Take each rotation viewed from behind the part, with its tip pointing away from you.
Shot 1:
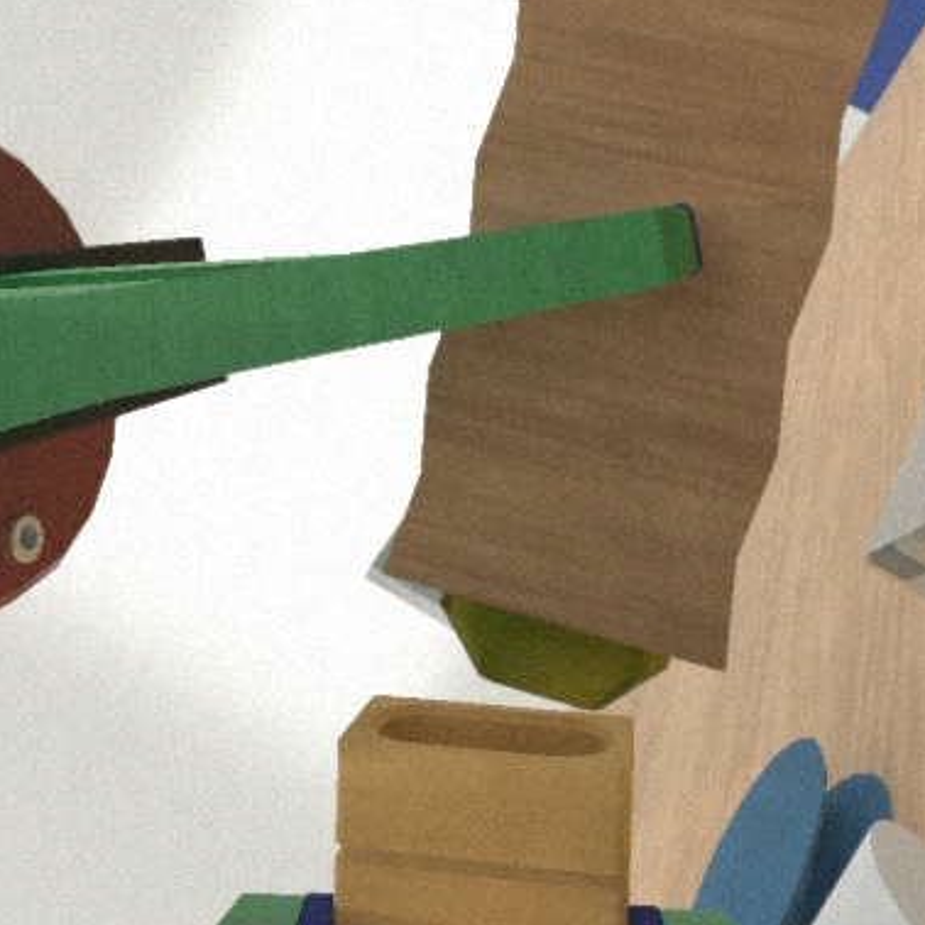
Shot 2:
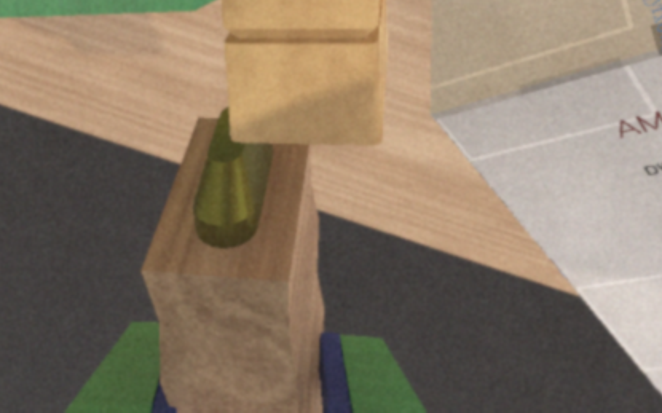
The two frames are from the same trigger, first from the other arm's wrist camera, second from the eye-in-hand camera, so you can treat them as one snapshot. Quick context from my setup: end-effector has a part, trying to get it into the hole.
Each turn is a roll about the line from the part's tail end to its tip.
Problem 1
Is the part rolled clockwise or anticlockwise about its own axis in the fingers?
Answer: Anticlockwise
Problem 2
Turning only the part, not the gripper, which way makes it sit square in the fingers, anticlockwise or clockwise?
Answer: Clockwise
